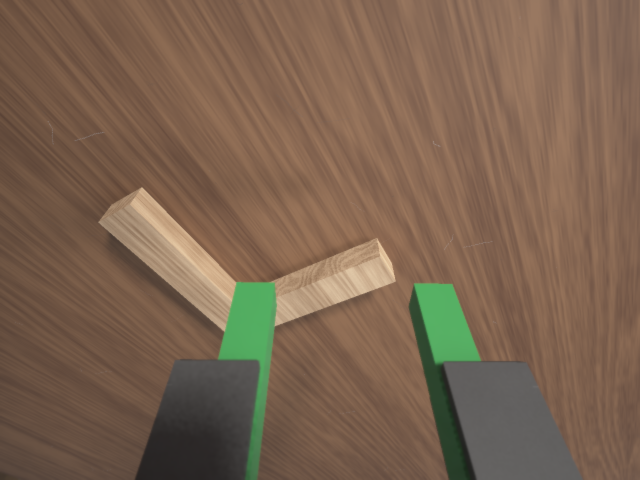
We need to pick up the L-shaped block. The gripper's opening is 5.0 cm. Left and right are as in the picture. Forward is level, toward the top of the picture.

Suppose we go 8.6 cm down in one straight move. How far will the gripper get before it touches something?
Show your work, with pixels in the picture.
Path of the gripper's tip: (343, 293) to (335, 177)
Height above the table: 7.6 cm to -1.0 cm
After 7.7 cm, a finger hits the table at (386, 177).
Answer: About 7.7 cm
